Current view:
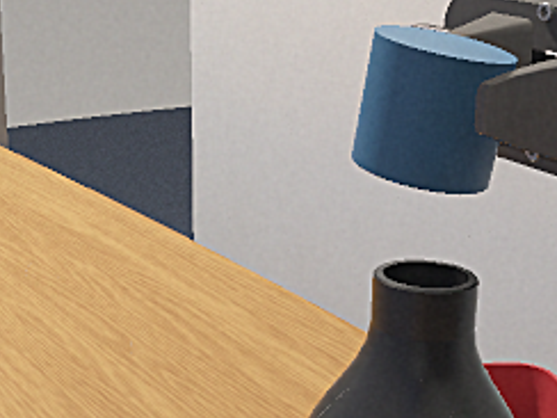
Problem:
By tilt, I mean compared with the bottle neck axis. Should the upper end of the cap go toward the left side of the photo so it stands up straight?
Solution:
Yes
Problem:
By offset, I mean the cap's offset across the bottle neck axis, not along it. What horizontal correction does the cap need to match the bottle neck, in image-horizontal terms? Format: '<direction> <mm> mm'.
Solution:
right 2.5 mm
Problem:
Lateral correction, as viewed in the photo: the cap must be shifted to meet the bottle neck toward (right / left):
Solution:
Right
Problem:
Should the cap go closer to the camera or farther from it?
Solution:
Closer
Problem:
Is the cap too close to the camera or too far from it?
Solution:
Too far
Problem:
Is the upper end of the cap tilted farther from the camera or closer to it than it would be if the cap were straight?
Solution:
closer
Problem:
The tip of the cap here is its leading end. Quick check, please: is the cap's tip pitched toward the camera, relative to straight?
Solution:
No
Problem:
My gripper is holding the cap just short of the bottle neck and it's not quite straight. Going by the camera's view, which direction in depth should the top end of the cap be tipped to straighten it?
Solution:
Away from the camera
